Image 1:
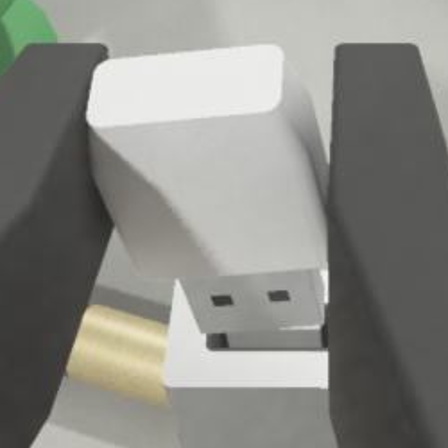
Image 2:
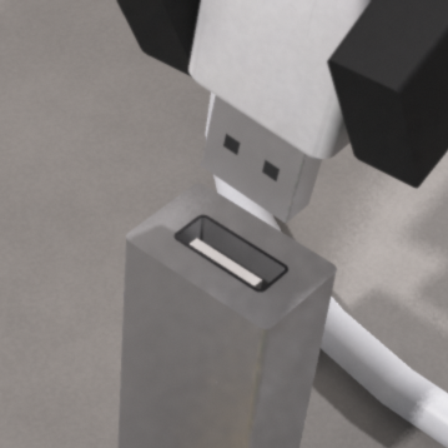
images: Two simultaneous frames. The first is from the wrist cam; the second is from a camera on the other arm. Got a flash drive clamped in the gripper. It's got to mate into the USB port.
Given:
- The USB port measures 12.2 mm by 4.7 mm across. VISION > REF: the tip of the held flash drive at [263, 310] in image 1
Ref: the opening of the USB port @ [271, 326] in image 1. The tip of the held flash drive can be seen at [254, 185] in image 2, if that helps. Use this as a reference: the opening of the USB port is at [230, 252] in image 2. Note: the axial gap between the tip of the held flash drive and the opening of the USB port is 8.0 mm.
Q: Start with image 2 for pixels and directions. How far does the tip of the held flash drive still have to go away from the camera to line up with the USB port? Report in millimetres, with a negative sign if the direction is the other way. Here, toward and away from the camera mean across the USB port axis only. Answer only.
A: -2.6
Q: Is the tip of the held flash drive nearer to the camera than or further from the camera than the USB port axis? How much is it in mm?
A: 2.6 mm further
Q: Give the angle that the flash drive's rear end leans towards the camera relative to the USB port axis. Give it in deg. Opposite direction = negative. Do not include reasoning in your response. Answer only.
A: 2.9
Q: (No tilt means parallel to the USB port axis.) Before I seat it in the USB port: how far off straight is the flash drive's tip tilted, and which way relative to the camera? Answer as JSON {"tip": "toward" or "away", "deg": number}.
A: {"tip": "away", "deg": 2.9}
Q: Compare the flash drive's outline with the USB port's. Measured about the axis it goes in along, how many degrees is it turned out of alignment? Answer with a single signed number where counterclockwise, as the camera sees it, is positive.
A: +1.6 degrees
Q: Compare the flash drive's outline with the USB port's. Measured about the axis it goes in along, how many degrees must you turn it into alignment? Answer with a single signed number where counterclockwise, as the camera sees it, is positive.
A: -1.6 degrees
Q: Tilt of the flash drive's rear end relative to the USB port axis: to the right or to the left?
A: right
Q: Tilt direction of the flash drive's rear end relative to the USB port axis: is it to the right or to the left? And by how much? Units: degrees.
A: 4.7° right
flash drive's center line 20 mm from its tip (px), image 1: [220, 185]
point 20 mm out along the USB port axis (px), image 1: [252, 209]
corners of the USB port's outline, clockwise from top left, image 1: [214, 306], [333, 306], [331, 347], [209, 347]
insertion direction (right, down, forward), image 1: [0.05, 0.72, 0.69]
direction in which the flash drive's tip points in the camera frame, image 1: [0.14, 0.71, 0.69]
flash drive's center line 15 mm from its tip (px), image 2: [280, 79]
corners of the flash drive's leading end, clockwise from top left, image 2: [199, 166], [224, 147], [309, 204], [285, 225]
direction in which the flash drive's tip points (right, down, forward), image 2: [-0.13, 0.60, 0.79]
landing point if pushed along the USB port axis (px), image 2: [247, 238]
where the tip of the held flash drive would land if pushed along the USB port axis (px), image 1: [270, 354]
